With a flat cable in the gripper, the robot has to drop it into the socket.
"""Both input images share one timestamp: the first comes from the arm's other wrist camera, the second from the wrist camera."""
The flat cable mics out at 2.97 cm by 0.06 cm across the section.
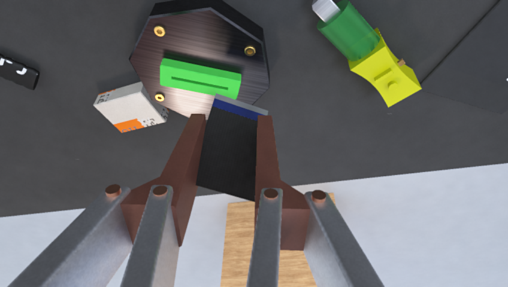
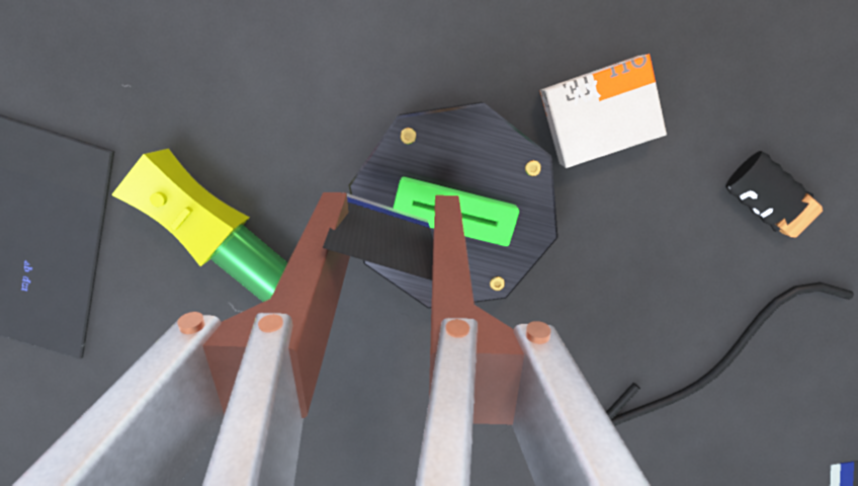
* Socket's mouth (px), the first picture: (200, 83)
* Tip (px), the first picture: (242, 102)
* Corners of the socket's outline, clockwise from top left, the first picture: (171, 76), (228, 87), (227, 90), (171, 79)
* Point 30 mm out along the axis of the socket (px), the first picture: (191, 123)
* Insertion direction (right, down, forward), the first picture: [0.03, -0.77, 0.63]
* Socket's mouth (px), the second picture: (455, 213)
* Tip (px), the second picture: (385, 206)
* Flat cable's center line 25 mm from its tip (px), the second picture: (385, 227)
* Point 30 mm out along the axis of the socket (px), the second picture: (458, 237)
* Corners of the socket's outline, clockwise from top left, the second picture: (413, 200), (498, 221), (496, 226), (412, 205)
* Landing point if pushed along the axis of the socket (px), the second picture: (388, 200)
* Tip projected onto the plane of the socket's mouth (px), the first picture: (243, 90)

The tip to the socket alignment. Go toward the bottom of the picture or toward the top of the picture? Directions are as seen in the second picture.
Down

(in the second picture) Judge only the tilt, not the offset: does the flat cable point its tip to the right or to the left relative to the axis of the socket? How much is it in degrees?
6° left

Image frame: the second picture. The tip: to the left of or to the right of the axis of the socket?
Left

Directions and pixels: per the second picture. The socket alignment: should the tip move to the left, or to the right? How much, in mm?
24 mm right

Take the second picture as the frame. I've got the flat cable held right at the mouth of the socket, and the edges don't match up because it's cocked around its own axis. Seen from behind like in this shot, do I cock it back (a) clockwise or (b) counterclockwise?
b

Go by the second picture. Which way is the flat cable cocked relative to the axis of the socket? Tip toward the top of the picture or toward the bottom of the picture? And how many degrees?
1° up

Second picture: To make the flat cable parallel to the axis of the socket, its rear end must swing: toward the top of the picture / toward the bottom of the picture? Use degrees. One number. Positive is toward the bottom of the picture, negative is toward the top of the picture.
-1

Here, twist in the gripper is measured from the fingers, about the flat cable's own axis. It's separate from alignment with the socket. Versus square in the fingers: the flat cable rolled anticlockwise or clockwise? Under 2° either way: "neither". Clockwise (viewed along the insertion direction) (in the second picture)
Clockwise

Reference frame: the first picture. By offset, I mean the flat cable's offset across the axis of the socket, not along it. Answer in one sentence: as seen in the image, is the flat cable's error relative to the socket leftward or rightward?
Its error is rightward.

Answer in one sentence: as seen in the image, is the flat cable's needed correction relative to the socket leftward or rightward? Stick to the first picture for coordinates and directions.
Its needed correction is leftward.

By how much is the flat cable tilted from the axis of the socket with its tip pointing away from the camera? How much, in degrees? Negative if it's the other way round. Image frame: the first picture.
0

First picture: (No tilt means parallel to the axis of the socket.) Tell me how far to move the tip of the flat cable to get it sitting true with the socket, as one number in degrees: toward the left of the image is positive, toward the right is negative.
6°

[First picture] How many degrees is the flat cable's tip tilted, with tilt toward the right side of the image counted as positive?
6°
